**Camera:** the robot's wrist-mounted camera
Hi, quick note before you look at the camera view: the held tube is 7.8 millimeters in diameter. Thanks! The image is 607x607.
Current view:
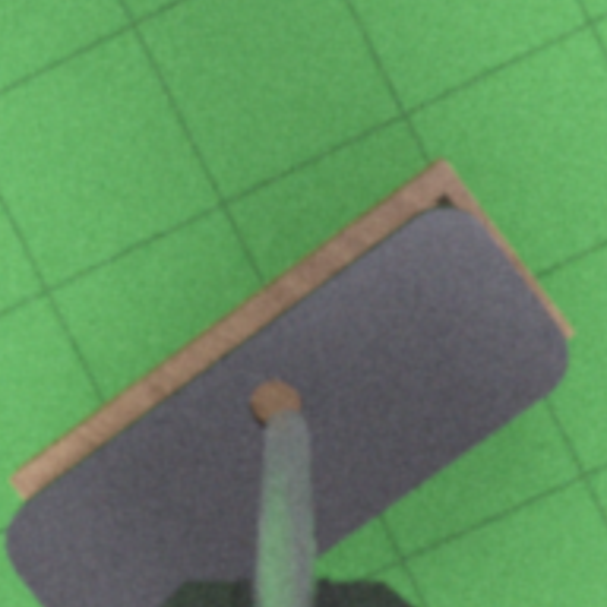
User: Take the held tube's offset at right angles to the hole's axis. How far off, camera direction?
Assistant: 3.2 mm too far from the camera.
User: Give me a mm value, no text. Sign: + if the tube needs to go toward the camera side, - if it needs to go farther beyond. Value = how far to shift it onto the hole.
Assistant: 3.2
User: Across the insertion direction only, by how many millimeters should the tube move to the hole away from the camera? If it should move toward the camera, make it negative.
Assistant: -3.2 mm
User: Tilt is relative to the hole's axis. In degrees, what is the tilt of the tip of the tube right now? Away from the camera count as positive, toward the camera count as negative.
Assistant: +3.0°
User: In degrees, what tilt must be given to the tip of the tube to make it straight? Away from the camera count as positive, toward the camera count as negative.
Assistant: -3.0°
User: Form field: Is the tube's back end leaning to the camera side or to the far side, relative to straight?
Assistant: The back end leans 3.0° to the camera side.
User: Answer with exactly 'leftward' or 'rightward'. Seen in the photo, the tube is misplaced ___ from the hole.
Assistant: rightward
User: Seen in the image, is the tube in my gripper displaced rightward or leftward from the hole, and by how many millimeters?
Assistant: Rightward, 2.7 mm
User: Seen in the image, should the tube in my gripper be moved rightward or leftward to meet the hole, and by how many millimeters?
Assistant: Leftward, 2.7 mm
